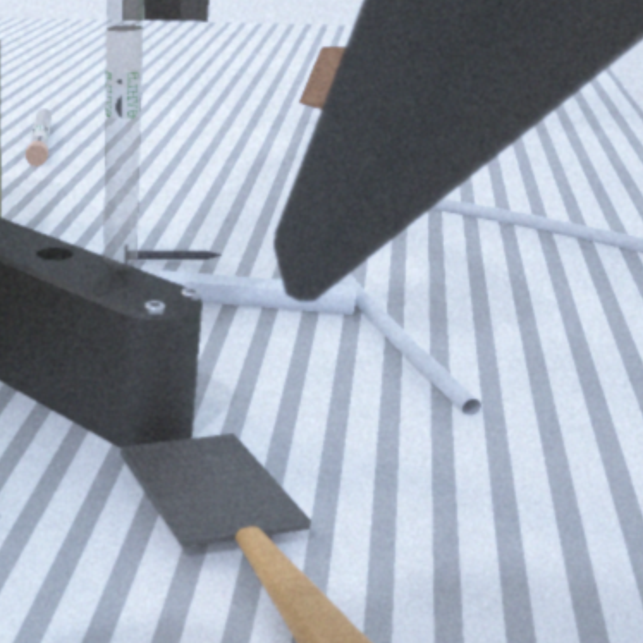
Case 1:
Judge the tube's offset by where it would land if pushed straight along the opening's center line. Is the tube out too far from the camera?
No
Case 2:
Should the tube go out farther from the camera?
Yes
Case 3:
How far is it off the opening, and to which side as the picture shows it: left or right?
17.9 mm to the right
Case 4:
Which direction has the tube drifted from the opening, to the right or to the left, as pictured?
It has drifted to the right.
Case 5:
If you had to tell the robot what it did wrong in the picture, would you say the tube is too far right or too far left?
I'd say it's too far right.
